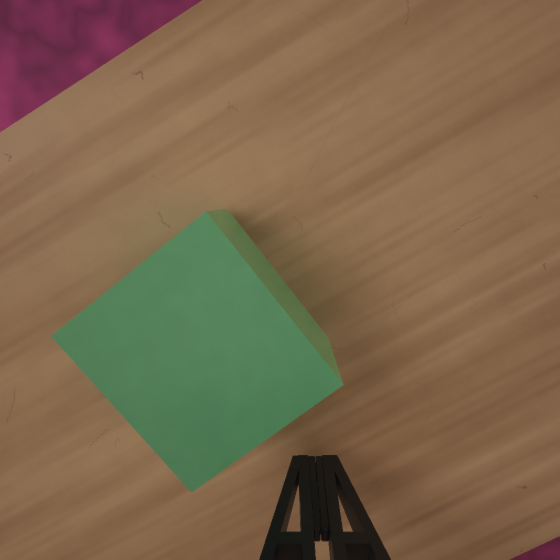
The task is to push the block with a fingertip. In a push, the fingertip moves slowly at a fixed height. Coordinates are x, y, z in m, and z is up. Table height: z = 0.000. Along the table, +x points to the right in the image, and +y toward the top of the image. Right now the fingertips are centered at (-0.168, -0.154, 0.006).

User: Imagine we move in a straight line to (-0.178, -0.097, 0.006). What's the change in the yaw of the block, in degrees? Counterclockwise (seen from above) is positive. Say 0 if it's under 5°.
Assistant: 24
